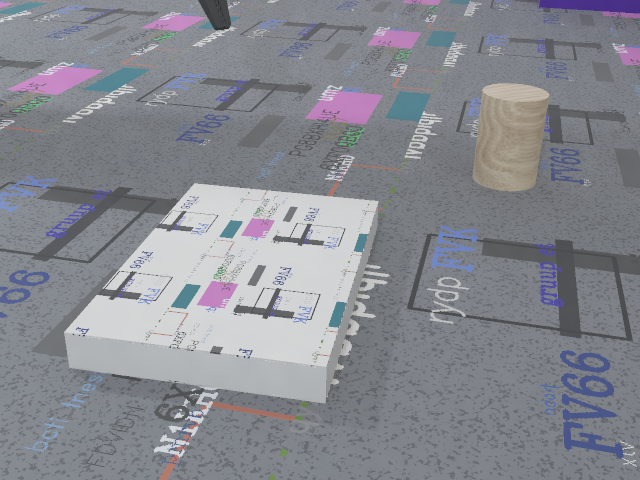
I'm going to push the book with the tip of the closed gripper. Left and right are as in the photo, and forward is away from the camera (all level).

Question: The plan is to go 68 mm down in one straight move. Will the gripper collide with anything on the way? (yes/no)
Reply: no
